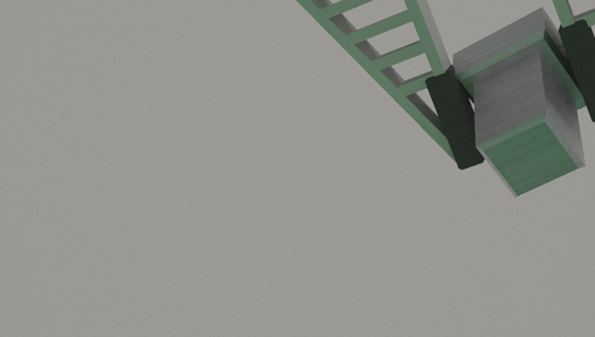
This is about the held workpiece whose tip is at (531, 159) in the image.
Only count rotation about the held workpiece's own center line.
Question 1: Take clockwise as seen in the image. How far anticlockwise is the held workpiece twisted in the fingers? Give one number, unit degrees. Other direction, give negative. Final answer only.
10
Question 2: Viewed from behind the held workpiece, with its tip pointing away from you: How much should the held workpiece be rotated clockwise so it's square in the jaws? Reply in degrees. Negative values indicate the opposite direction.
-10
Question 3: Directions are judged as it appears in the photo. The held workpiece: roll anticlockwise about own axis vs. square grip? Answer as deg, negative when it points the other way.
10
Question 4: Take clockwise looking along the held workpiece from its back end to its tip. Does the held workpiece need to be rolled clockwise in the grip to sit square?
no
